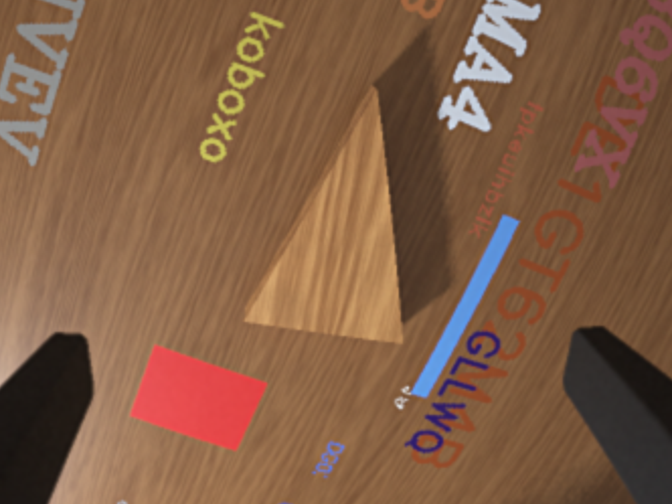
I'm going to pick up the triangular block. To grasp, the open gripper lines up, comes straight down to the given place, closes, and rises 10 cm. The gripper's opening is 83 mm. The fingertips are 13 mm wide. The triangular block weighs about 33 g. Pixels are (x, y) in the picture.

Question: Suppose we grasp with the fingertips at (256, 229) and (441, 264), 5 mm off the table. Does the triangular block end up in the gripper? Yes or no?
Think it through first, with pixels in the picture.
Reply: Way in: clear.
The fingers overlap it by 10 mm from their tips.
Width at the pads: 49 mm
Once gripped, the pads press on it about 20° from head-on.
Weight: about 33 g
Center of mass: (340, 252), 2 mm horizontally from the middle of where it's gripped
The pads can hold that.
Answer: Yes
